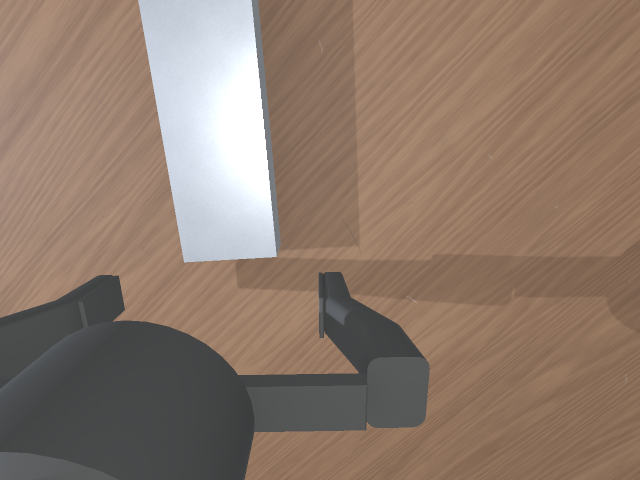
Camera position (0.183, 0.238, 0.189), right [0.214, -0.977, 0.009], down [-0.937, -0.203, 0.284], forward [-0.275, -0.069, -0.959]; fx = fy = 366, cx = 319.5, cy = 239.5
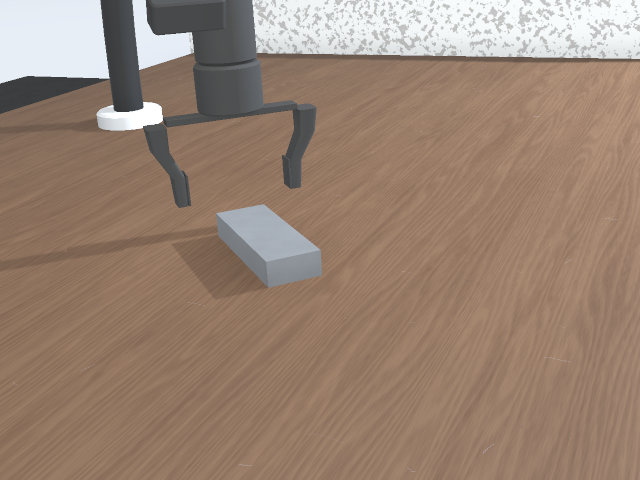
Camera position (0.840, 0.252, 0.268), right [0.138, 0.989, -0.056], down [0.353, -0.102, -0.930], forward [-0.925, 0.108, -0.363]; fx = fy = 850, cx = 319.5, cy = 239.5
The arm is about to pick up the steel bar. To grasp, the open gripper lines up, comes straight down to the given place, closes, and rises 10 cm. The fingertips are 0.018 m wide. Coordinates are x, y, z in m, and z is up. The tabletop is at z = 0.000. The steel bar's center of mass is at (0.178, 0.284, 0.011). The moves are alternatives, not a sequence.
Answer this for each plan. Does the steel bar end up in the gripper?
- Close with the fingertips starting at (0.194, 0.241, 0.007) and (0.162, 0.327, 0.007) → Yes
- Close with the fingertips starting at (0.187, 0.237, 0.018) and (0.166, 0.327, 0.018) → Yes
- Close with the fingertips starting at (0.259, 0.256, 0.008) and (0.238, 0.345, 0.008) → No
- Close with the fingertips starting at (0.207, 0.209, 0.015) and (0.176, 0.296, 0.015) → No
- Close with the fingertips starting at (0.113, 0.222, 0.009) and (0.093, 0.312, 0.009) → No
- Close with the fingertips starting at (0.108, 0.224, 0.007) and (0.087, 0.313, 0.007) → No
